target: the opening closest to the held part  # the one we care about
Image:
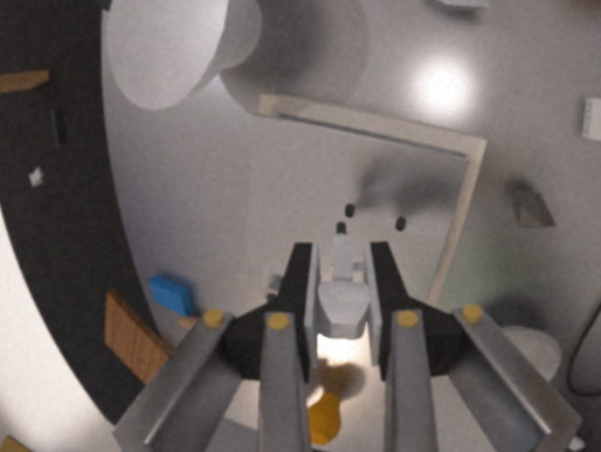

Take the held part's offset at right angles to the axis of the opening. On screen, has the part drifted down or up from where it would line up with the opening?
Down
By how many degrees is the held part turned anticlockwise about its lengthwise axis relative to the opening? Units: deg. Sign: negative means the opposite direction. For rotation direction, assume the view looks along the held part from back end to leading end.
3
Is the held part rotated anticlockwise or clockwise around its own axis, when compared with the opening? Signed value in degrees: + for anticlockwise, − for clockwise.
3
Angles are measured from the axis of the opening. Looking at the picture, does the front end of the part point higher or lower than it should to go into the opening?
higher
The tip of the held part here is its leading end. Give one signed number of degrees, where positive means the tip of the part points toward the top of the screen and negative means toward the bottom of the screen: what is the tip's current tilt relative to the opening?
7
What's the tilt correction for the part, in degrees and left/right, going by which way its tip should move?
18° right
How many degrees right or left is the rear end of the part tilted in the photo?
18° right.
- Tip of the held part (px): [341, 228]
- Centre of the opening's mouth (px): [349, 210]
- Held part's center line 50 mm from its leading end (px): [343, 328]
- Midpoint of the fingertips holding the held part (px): [341, 265]
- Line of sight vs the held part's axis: 31°
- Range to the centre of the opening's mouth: 13.5 cm
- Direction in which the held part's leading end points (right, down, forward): [-0.06, -0.36, 0.93]
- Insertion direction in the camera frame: [0.25, -0.24, 0.94]
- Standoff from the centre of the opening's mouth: 12.4 mm
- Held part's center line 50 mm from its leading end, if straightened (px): [281, 305]
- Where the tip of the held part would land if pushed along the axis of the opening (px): [350, 216]
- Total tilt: 19°
